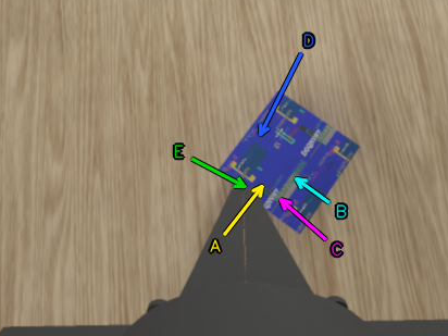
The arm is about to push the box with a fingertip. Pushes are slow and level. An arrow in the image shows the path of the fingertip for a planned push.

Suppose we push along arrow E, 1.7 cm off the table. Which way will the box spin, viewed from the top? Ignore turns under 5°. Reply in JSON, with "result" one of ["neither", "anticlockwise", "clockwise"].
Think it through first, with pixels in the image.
The push goes from [192, 159] to [244, 186].
In the image, it goes mostly right.
The center of mass is at [282, 163].
The push's line passes below the center of mass.
Pushing right, below the center of mass, turns it counterclockwise.
Answer: {"result": "anticlockwise"}
